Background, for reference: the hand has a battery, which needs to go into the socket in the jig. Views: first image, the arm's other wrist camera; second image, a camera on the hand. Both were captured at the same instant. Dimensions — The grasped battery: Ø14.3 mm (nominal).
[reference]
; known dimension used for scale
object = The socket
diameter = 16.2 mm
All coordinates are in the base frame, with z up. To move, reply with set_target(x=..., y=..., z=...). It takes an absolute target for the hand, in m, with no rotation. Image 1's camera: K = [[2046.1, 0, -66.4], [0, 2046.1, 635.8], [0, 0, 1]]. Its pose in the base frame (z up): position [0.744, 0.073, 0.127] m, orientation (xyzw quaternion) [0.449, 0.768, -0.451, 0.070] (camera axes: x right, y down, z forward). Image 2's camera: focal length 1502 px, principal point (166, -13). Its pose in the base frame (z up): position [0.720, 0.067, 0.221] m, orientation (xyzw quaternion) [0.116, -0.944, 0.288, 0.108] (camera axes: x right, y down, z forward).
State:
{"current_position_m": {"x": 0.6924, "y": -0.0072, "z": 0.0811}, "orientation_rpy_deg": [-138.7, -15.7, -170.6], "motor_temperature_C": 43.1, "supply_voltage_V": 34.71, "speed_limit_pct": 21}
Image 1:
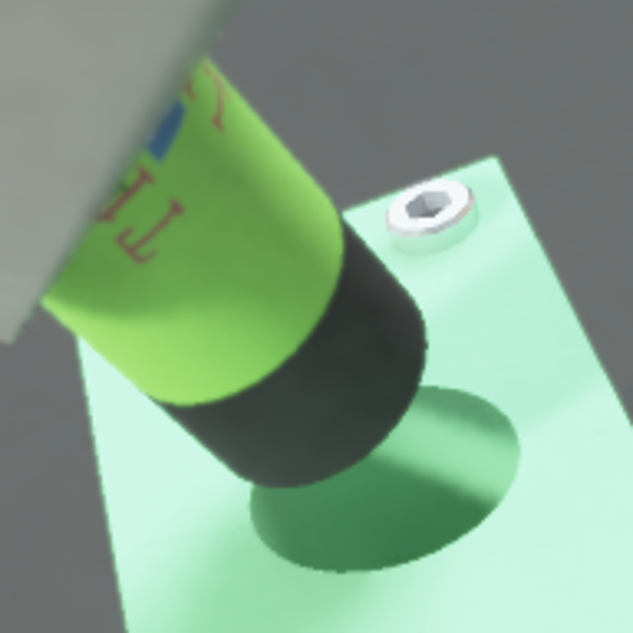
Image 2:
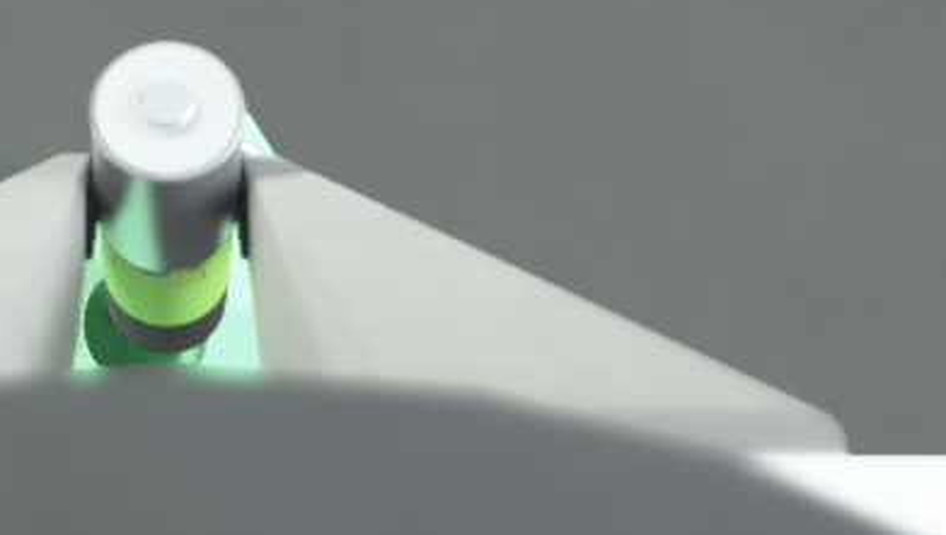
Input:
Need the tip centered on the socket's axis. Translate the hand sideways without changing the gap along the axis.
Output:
set_target(x=0.6918, y=-0.0052, z=0.0808)
